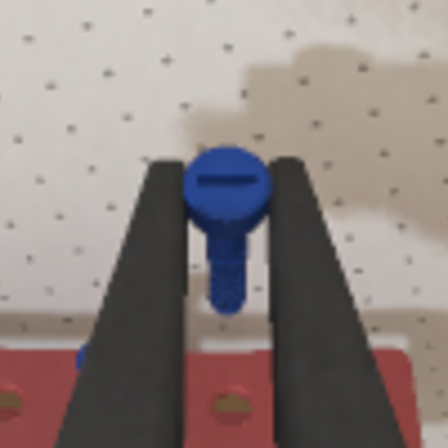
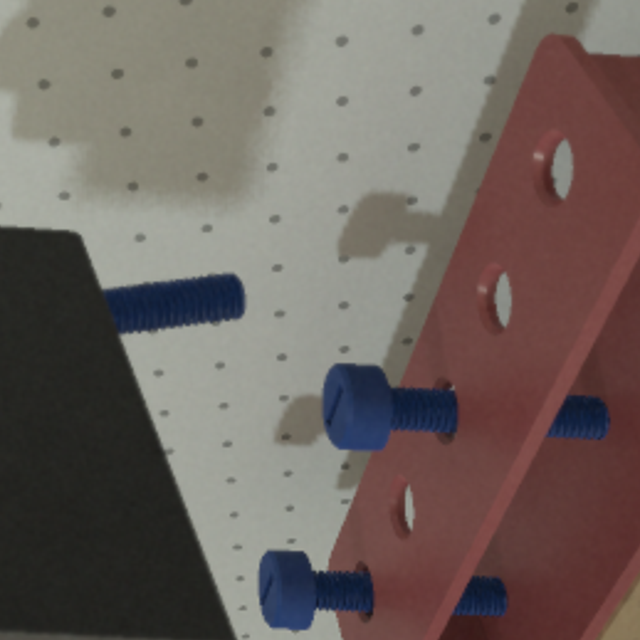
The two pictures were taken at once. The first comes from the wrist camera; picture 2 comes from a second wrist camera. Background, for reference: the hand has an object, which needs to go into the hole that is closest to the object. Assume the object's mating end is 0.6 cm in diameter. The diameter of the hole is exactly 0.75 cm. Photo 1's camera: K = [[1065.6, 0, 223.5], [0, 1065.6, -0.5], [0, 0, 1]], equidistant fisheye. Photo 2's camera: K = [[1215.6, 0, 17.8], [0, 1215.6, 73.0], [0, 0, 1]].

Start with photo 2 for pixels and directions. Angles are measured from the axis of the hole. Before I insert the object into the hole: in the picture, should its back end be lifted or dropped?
Lifted
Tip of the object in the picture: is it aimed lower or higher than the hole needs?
higher
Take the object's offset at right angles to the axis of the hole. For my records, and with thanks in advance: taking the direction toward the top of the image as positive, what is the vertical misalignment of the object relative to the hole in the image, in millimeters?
-1.3 mm
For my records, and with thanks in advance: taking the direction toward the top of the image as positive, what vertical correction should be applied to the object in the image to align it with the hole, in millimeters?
+1.3 mm
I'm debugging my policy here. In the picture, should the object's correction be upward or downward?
Upward
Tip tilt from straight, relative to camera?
10° away from the camera.
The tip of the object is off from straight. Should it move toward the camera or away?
toward
